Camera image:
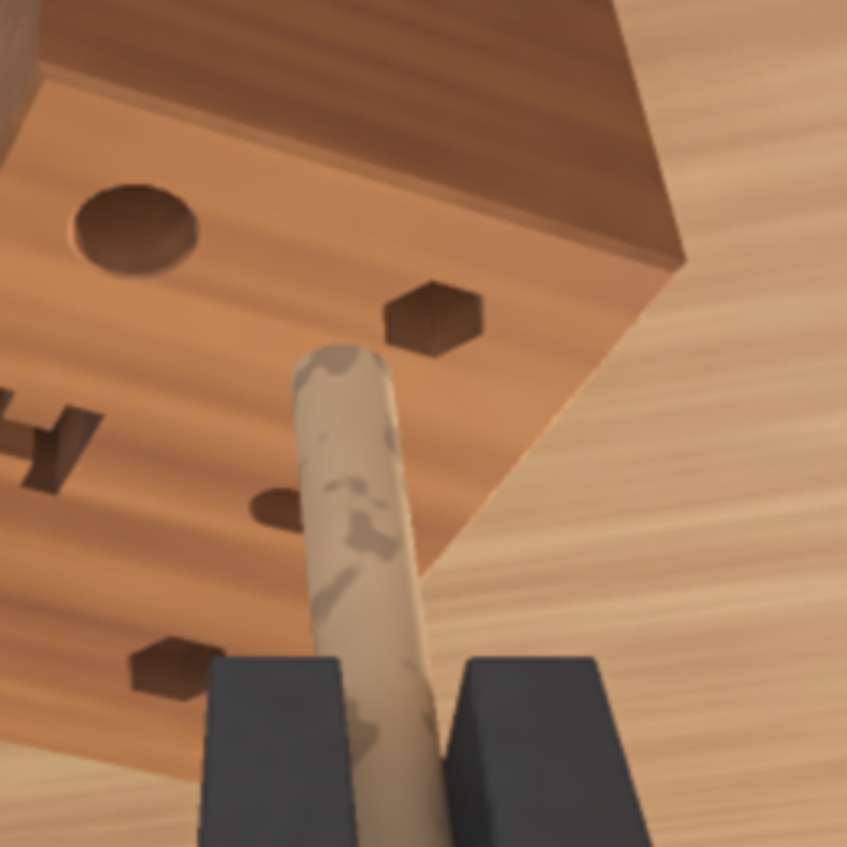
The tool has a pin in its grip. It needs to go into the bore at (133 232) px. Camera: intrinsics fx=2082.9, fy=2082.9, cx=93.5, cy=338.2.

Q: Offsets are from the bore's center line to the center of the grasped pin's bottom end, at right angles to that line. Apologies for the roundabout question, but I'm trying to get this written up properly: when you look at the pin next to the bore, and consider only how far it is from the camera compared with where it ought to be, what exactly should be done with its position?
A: Move it farther from the camera
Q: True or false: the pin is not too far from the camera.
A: True
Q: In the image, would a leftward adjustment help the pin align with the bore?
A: Yes
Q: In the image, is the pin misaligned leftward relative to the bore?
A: No
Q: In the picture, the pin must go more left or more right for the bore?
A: More left
